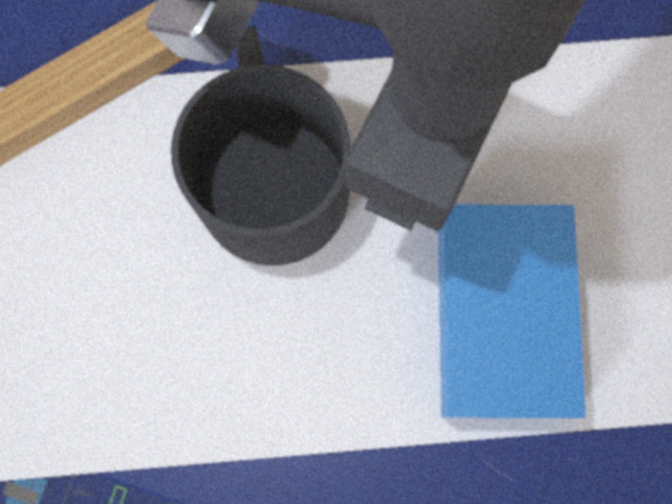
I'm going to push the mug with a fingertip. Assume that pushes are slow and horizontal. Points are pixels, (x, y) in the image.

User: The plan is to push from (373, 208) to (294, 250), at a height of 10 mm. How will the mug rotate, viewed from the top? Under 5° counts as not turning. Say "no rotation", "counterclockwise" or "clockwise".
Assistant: clockwise
